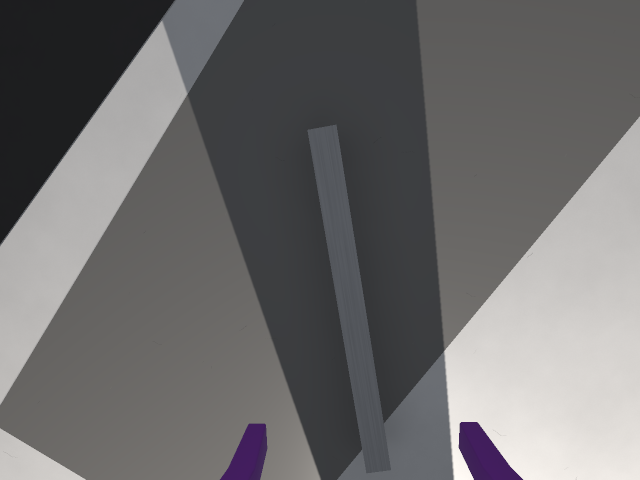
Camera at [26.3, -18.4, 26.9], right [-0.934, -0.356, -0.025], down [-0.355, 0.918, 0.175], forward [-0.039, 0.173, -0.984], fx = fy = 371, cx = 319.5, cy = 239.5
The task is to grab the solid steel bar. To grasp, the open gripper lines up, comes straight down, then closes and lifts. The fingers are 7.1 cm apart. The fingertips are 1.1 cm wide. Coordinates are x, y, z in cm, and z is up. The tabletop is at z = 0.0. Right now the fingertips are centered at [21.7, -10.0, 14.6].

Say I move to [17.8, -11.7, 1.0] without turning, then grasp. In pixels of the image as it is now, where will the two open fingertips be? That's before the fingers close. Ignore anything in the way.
[355, 304] and [454, 303]

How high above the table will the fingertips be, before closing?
1.0 cm

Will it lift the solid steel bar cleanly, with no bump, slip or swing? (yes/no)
no

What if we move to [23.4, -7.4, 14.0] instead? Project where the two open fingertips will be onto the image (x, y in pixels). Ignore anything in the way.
[208, 463] and [387, 462]

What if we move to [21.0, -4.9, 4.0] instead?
[277, 392] and [382, 391]

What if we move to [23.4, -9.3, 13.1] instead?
[230, 411] and [402, 409]

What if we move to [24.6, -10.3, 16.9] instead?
[168, 448] and [401, 447]

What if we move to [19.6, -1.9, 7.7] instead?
[274, 479] and [394, 479]

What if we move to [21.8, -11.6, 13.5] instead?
[284, 382] and [467, 380]

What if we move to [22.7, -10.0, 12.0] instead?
[256, 388] and [418, 387]

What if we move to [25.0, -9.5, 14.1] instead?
[183, 409] and [368, 407]
